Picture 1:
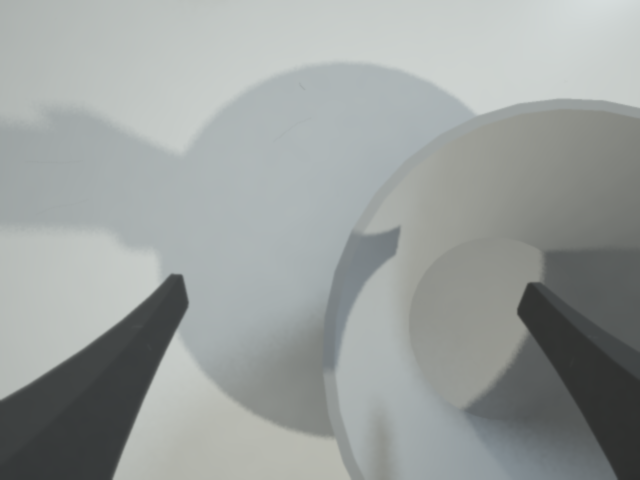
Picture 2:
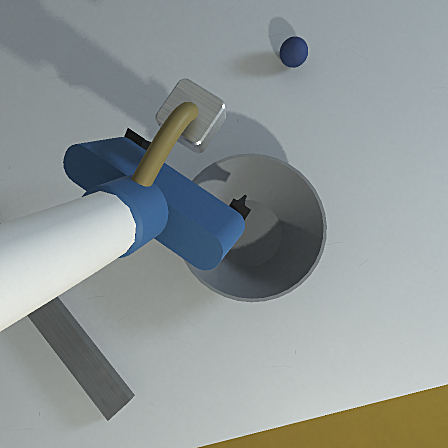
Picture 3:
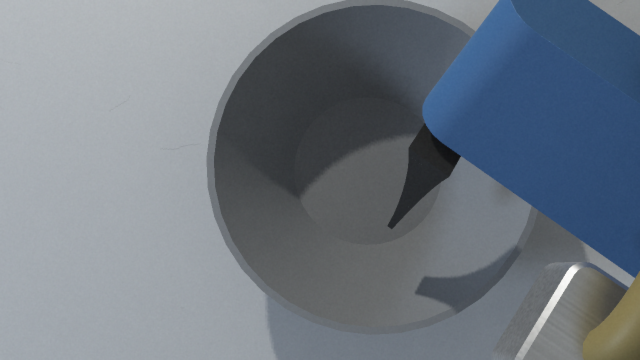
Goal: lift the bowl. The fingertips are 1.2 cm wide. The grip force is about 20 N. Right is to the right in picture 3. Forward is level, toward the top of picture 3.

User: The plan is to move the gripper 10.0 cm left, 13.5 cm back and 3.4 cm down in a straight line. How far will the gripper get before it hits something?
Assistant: About 5.1 cm
